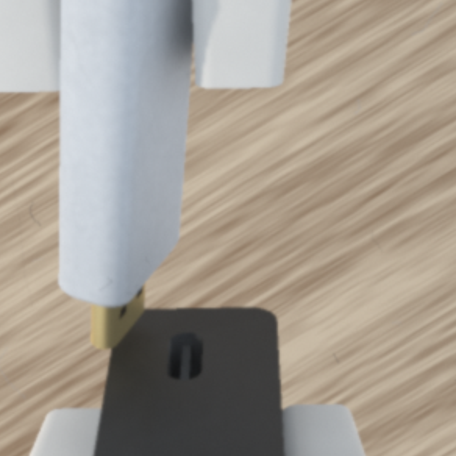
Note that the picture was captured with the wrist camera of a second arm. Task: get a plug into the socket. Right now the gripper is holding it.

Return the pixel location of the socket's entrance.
(185, 355)
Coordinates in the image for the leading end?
(117, 326)
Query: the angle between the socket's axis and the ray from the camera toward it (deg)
61.2
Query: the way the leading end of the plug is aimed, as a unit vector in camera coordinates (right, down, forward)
[-0.09, 0.78, 0.62]
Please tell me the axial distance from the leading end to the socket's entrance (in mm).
1
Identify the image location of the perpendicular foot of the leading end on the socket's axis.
(184, 345)
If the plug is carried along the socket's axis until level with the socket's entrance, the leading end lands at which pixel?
(118, 337)
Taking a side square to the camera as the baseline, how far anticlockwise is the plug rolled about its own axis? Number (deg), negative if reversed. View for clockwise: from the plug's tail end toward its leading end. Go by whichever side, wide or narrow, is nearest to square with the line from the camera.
-24.0
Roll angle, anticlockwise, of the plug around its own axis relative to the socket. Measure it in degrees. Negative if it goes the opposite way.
-21.2
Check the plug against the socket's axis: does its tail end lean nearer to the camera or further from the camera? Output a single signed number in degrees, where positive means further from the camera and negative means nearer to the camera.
-8.9
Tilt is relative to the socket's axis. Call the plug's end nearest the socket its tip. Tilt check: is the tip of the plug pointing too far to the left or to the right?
left
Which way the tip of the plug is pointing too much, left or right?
It points too much to the left.
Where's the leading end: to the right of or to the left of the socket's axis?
left
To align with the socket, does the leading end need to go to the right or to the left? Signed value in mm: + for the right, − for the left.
6
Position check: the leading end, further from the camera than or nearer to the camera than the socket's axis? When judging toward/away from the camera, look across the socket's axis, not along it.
further
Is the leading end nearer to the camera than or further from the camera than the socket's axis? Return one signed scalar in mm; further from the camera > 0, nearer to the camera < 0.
4
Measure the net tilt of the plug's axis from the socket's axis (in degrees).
10.4
